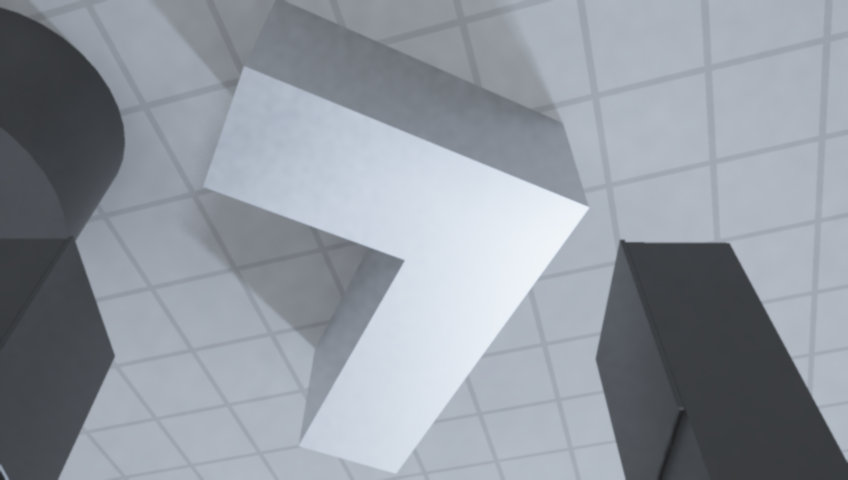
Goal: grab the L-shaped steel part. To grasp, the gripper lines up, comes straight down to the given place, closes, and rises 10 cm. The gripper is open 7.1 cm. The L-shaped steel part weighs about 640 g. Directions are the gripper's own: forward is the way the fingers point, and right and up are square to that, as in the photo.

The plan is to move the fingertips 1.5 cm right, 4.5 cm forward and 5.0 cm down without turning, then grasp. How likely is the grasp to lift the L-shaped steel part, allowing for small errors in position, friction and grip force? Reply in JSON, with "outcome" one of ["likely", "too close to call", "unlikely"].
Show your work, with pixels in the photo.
Open fingertips: (287, 331) and (599, 333)
Their height above the table: 1.0 cm
Way in: clear.
The fingers overlap it by 1.9 cm from their tips.
Width at the pads: 2.8 cm
Once gripped, the pads press on it head-on.
Weight: about 640 g
Center of mass: (401, 246), 2.8 cm horizontally from the middle of where it's gripped
The pads can hold that.
Answer: {"outcome": "likely"}
